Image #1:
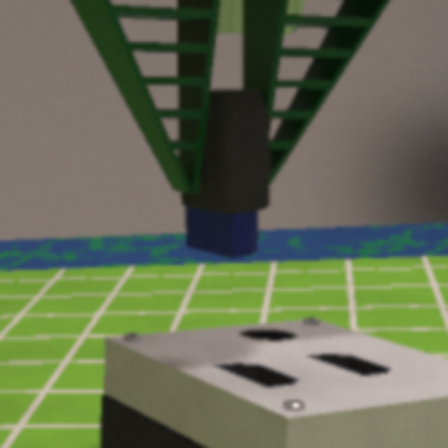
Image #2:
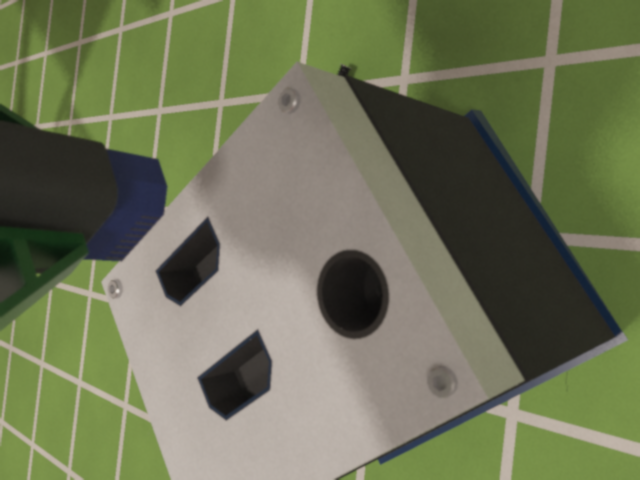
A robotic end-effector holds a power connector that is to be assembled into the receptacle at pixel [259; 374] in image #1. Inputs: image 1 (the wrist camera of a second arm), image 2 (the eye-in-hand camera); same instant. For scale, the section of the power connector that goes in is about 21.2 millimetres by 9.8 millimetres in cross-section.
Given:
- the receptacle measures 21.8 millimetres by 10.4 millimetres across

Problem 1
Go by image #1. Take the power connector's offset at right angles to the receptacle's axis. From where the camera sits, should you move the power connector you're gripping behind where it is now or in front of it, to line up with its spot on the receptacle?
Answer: In front
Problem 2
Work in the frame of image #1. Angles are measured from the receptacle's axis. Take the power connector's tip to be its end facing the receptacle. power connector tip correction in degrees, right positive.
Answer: -4
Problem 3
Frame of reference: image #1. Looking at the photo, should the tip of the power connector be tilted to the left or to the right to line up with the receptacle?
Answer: To the left.
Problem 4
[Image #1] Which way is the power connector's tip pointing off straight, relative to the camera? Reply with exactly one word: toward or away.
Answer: away
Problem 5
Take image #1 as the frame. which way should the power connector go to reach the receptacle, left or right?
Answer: right
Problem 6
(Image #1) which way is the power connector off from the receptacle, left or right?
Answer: left
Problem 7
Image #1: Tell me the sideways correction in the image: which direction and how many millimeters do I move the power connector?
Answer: Right, 10.9 mm
